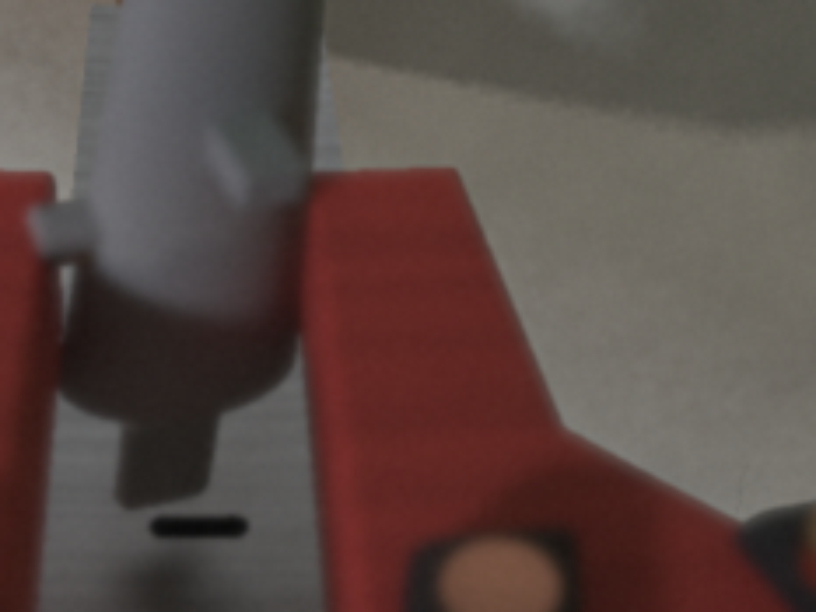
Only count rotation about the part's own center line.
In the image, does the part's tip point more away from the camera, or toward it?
Away
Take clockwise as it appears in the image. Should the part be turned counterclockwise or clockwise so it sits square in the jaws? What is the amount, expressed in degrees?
20 degrees clockwise
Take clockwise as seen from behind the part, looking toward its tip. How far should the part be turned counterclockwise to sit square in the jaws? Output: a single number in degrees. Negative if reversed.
-20
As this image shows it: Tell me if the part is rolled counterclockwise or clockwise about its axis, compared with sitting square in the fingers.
Counterclockwise
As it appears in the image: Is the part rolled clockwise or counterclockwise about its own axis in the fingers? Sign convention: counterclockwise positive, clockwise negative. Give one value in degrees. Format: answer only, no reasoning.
+20
